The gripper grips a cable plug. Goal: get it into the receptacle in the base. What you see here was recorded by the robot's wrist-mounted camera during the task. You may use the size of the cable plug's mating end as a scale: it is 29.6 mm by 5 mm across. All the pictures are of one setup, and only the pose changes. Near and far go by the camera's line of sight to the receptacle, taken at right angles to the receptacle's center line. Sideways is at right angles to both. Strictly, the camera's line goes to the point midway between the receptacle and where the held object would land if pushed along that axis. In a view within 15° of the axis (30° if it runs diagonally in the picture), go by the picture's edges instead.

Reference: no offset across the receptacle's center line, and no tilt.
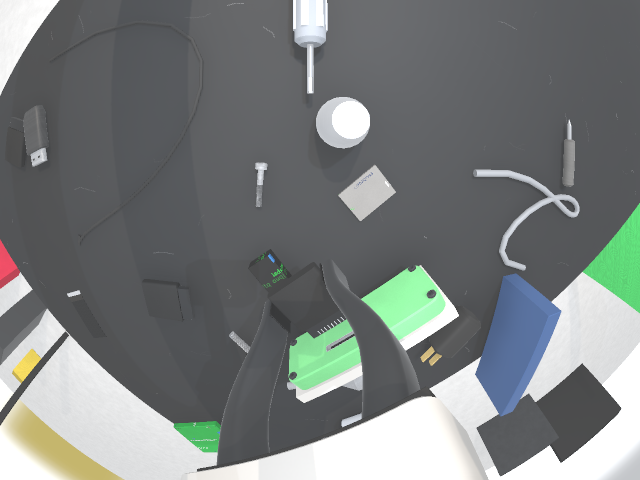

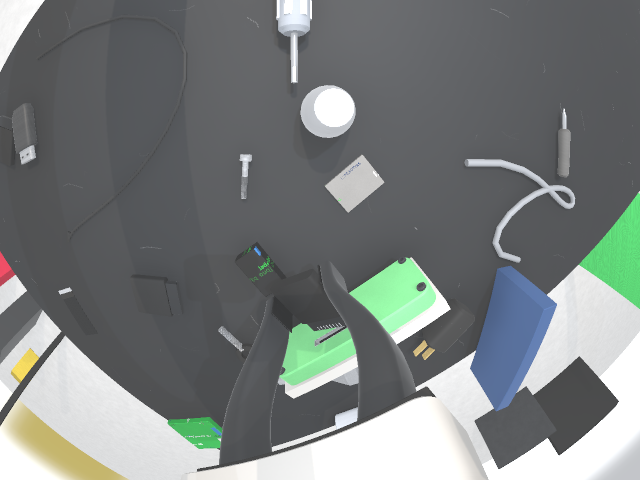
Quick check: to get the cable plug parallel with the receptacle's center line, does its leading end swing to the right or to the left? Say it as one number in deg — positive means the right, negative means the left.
1
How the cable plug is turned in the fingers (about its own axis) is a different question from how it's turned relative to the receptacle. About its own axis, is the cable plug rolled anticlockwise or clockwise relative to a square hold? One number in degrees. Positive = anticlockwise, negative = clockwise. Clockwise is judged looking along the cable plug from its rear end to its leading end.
-28
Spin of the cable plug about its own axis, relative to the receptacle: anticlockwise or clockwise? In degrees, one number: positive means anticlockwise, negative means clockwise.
-28
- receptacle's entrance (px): x=333, y=332
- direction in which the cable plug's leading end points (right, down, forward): [0.59, 0.74, 0.33]

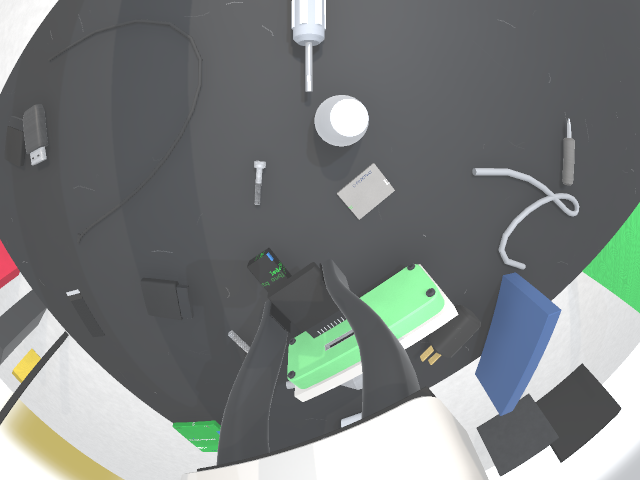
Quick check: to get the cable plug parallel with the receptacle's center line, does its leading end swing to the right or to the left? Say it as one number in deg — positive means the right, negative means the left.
0
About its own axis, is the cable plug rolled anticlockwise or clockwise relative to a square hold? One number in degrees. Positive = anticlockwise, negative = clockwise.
0
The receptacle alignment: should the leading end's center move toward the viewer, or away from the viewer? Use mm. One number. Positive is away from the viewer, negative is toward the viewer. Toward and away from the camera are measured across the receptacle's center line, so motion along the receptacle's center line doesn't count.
0
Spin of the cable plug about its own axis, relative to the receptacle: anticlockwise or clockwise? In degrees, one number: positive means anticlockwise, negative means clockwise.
0
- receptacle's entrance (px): x=343, y=337
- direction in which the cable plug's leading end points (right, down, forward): [0.59, 0.74, 0.32]

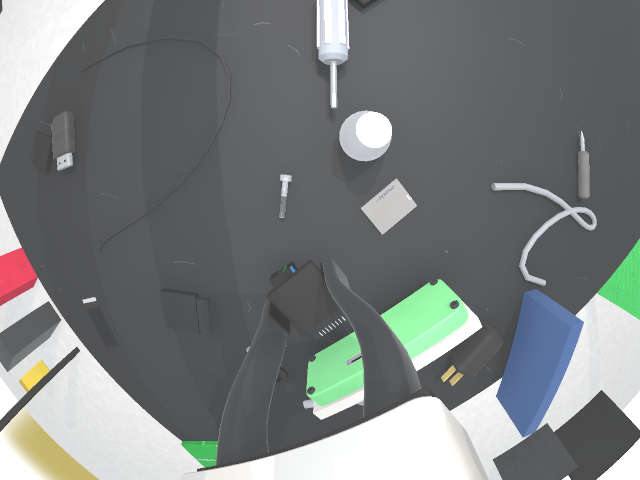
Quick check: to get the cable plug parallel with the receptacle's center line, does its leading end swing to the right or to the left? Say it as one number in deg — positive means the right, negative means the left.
-3
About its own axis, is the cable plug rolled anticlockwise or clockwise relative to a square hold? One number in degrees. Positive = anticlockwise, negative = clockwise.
0
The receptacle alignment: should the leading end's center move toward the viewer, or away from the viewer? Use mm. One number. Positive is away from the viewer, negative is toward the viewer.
-6
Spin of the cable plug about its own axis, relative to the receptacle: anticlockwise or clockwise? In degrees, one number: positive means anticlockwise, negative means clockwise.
-1
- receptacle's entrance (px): x=366, y=352
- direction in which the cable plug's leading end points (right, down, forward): [0.64, 0.74, 0.19]

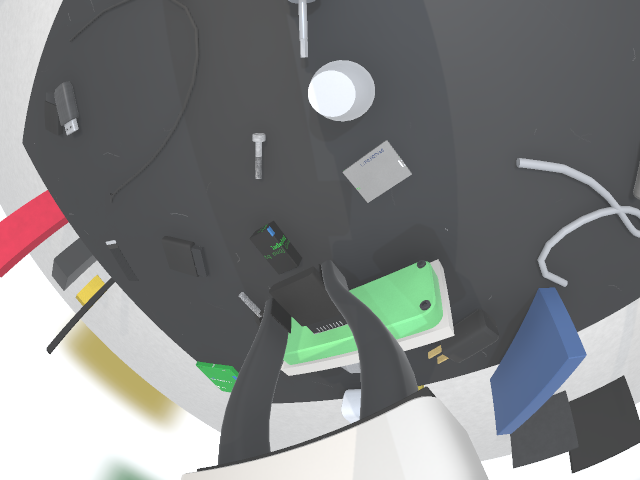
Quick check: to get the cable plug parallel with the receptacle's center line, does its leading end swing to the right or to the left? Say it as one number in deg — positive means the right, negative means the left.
0
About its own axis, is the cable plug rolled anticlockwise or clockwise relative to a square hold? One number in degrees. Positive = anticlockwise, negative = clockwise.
-20
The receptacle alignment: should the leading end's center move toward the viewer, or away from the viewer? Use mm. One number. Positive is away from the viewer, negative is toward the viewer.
0
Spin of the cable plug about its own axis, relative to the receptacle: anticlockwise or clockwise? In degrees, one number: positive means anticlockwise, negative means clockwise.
0
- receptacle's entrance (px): x=332, y=325
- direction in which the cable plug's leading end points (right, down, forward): [0.59, 0.74, 0.33]

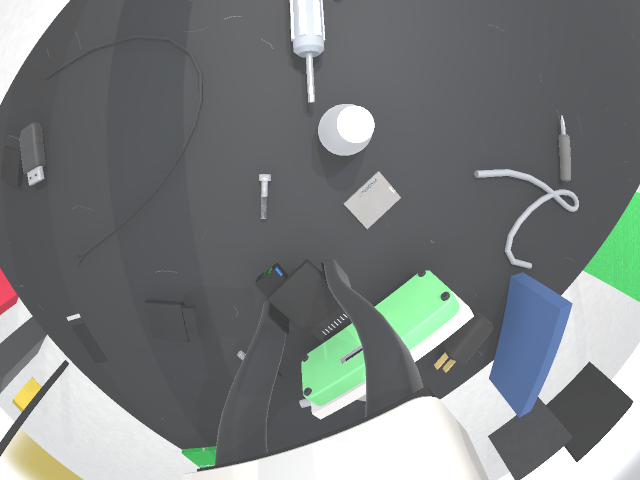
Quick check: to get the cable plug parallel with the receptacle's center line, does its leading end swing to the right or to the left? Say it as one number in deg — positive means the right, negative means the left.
-4
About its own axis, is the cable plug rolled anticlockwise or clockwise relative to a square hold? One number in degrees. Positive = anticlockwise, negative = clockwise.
-1
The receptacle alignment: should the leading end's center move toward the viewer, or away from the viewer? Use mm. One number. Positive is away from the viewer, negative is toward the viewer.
-5
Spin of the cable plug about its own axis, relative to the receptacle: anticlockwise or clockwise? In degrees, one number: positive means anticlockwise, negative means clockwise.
-4
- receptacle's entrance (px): x=359, y=349
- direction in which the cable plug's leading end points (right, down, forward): [0.71, 0.69, 0.15]
